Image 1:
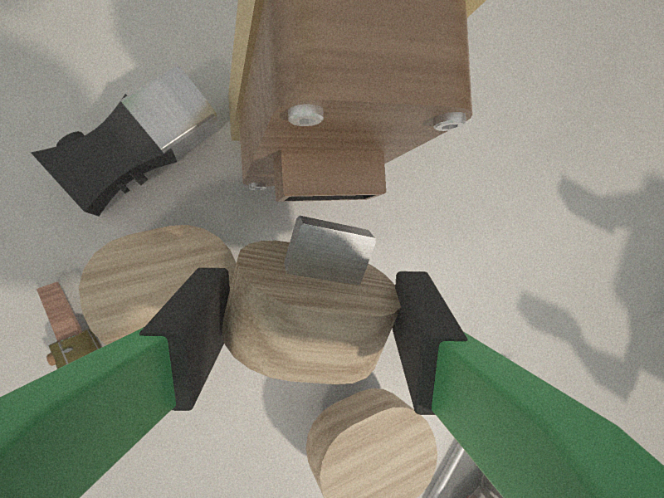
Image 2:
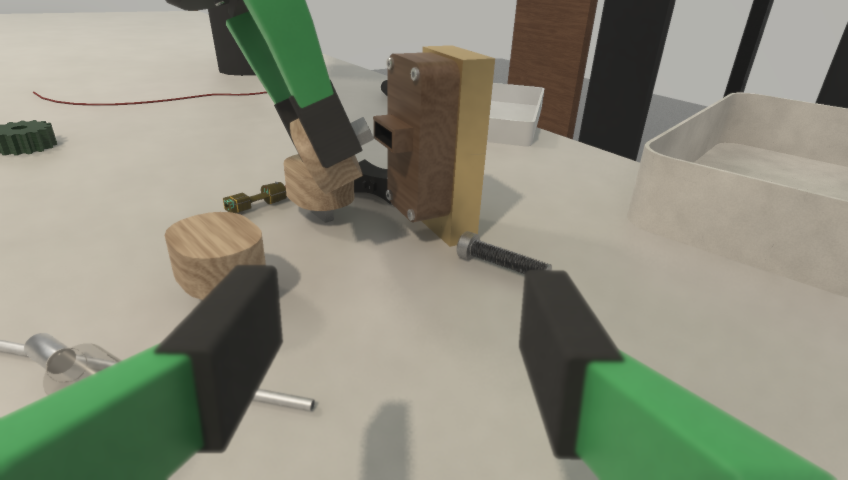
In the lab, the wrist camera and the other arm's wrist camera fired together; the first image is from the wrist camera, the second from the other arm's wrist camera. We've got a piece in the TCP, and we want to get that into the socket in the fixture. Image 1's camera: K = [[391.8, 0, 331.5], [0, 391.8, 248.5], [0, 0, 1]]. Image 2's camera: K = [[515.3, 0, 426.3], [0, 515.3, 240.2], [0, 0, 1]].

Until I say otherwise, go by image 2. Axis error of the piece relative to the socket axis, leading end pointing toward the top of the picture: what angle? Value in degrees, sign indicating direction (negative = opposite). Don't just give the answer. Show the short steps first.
Leading end at (368, 127)
30 mm back along its center line: (318, 153)
If it were straight, that would be at (313, 133)
The difference has a component of 20.7 px toward the bottom of the picture
At about 1.98 px/mm, that's 20.7 / 1.98 = 10.5 mm
Its tail end leans asin(10.5 / 30) = 20° that way, so its leading end points toward the top of the picture
Answer: 20
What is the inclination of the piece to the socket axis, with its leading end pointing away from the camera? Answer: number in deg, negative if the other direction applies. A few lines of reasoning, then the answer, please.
If it were straight, the piece would be seen about 69° from end-on
It's seen about 91° from end-on
Its tail end leans 91 - 69 = 22° further from the camera, so its leading end points nearer to the camera
Answer: -22
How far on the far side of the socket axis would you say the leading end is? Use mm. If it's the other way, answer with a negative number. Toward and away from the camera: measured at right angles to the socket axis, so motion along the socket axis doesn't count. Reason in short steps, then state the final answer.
Image 2: leading end at (368, 127), socket at (382, 134)
Image 1: leading end at (337, 226), socket at (330, 197)
Let g be the gap along the axis, d the offset away from image 2's camera, and s the offset downward in image 2
s ≈ -4.3 mm
In image 2 it looks 7.0 mm out along the axis: 0.93 g + 0.38 d = 7.0
In image 1 it looks 1.6 mm across the axis (right is positive): -1.0 d + 0.02 s = 1.6
Solving: g = 8.2 mm, d = -1.7 mm
Answer: -1.7
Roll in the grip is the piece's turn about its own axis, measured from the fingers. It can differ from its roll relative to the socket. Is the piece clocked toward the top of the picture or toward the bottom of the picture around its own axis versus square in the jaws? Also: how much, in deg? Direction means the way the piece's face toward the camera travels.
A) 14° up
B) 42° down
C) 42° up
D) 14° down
D
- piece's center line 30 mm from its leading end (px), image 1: (307, 320)
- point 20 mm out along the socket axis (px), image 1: (334, 271)
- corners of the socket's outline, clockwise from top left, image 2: (374, 120), (392, 132), (391, 149), (374, 136)
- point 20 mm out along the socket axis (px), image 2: (347, 138)
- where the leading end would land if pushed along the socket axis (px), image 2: (383, 126)
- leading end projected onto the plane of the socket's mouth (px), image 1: (335, 195)
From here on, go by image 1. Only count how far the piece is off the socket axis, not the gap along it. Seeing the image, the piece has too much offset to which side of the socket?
The right
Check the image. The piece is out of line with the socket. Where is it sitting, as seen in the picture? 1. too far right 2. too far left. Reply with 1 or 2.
1
